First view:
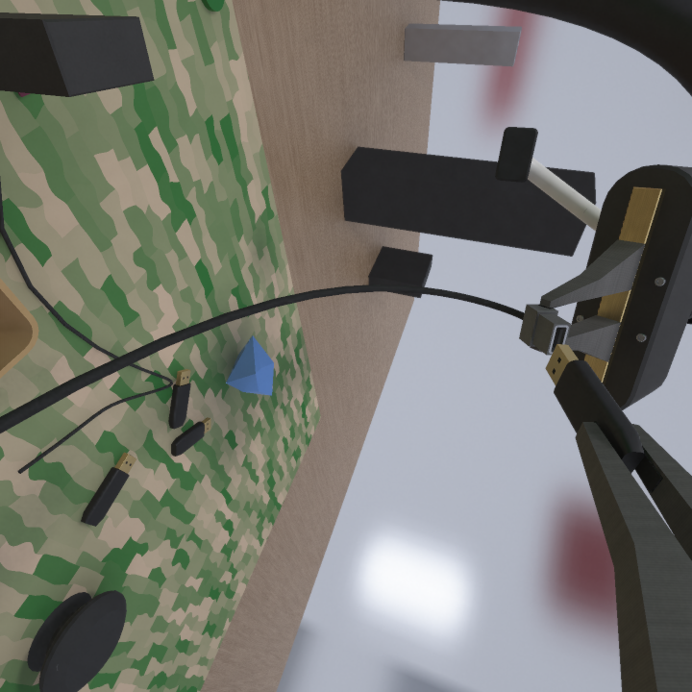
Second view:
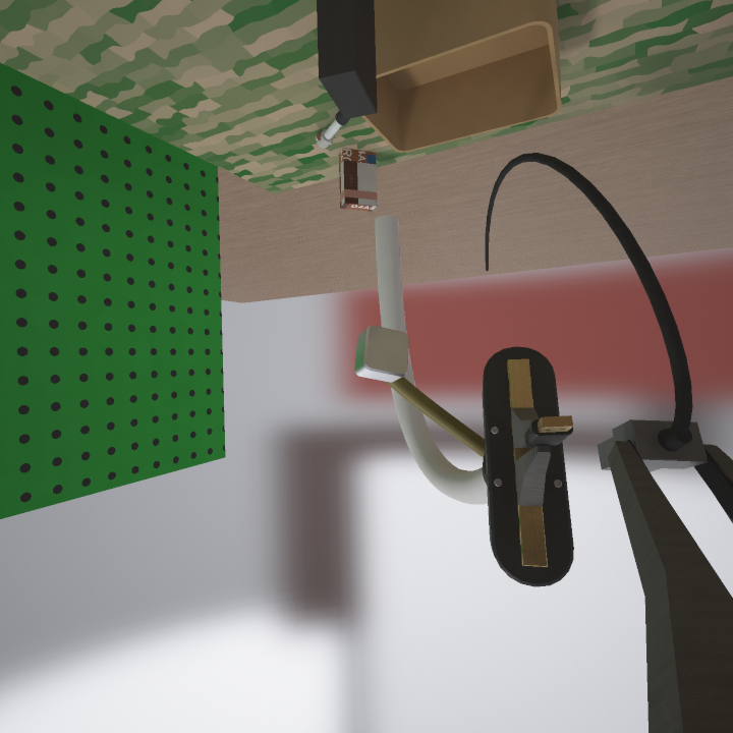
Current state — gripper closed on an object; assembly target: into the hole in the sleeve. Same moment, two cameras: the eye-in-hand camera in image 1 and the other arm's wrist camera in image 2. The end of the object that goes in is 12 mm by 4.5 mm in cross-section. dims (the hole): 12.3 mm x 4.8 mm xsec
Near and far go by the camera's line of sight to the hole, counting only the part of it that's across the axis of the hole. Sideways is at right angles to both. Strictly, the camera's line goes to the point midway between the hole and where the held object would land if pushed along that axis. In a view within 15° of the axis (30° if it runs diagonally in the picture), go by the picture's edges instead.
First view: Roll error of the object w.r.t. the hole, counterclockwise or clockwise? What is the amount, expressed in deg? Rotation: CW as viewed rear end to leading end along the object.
Clockwise, 3°
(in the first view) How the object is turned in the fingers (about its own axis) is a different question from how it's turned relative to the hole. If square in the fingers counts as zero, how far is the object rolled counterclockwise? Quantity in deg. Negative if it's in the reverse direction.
-3
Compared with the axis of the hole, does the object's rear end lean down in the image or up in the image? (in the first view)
Down
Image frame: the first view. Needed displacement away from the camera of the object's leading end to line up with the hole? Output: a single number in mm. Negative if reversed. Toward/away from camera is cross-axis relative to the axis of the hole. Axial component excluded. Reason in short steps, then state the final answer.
The first view: leading end at (556, 356), hole at (558, 339)
The second view: leading end at (557, 421), hole at (623, 458)
Let g be the gap along the axis, d the offset away from the first view's camera, and s the offset downward in the first view
s ≈ 6.0 mm
In the first view it looks 3.4 mm out along the axis: 0.63 g + 0.78 d - 0.02 s = 3.4
In the second view it looks -21.8 mm across the axis (down is positive): 0.98 d - 0.19 s = -21.8
Solving: g = 31.7 mm, d = -21.1 mm
So: 21.1
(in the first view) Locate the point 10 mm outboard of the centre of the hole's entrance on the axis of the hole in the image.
(571, 348)
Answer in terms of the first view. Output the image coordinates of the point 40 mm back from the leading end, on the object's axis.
(608, 439)
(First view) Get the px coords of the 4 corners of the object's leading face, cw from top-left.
(556, 343), (568, 344), (556, 369), (544, 368)
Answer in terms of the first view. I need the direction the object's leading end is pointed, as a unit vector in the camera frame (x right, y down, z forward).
[0.01, -0.58, 0.82]
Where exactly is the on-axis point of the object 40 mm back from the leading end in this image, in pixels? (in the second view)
(543, 437)
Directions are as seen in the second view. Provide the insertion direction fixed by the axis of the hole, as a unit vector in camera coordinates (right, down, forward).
[0.01, -0.42, -0.91]
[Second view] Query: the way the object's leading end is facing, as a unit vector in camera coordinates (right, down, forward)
[-0.22, -0.32, -0.92]
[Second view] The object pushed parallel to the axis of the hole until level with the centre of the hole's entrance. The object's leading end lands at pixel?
(592, 395)
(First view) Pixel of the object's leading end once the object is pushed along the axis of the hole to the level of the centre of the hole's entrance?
(517, 326)
